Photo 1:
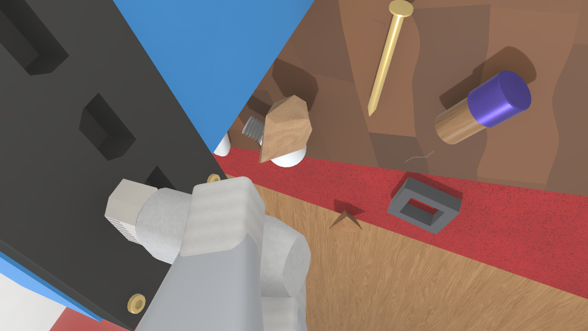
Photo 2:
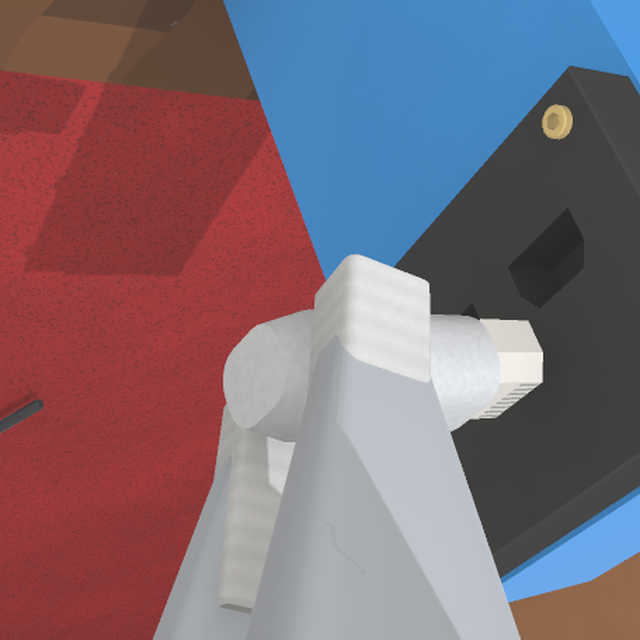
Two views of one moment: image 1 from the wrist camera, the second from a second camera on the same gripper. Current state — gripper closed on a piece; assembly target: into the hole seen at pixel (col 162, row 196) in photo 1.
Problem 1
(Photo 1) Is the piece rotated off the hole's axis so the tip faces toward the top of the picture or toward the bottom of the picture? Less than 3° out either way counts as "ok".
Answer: ok
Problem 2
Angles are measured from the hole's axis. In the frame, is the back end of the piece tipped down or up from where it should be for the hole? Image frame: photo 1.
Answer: down
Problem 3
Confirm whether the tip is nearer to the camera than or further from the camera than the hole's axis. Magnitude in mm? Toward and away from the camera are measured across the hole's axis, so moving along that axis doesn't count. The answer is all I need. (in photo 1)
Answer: 14.3 mm nearer
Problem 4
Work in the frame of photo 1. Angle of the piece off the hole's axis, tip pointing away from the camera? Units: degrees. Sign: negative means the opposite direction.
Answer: -5
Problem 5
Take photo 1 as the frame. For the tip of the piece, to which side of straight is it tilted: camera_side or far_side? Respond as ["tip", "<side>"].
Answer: ["tip", "camera_side"]
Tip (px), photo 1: (127, 212)
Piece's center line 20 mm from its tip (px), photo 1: (201, 236)
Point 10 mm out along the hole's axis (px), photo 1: (192, 203)
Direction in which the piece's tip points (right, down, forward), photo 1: [-0.89, -0.19, 0.41]
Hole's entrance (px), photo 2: (548, 263)
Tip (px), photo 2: (508, 373)
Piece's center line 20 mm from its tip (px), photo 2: (398, 375)
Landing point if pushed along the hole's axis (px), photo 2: (536, 371)
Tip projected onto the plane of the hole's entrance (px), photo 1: (110, 208)
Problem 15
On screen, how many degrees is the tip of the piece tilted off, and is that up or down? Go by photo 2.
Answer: 3°, down
